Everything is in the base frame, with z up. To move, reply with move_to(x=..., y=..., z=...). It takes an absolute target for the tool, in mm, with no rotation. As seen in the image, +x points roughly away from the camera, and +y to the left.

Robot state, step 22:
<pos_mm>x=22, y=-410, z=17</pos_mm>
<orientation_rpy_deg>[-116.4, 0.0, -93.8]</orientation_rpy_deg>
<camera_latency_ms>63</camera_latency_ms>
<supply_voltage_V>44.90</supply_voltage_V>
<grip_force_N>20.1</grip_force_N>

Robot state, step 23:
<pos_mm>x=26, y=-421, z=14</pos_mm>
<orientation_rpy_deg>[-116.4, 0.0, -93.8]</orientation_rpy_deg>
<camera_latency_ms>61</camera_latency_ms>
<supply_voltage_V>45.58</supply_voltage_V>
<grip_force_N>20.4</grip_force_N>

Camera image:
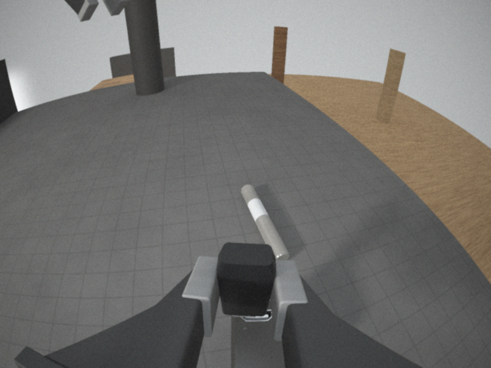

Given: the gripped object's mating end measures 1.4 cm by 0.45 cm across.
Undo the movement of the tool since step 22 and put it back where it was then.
move_to(x=22, y=-410, z=17)

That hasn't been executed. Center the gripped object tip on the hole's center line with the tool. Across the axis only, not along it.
move_to(x=25, y=-427, z=14)
